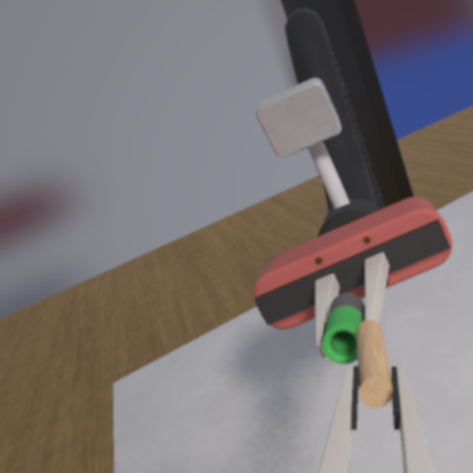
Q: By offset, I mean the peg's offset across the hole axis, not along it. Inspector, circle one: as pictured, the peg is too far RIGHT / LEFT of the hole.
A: Right
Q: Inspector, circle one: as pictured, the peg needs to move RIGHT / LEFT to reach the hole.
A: Left
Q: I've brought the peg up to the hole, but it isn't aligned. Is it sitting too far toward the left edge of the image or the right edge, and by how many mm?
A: The right edge, 10.7 mm
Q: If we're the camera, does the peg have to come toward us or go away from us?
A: away from us
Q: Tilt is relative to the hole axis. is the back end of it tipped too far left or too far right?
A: right
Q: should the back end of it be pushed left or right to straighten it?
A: left
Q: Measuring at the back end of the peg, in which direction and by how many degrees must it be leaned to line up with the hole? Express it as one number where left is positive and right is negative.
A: +2.7°
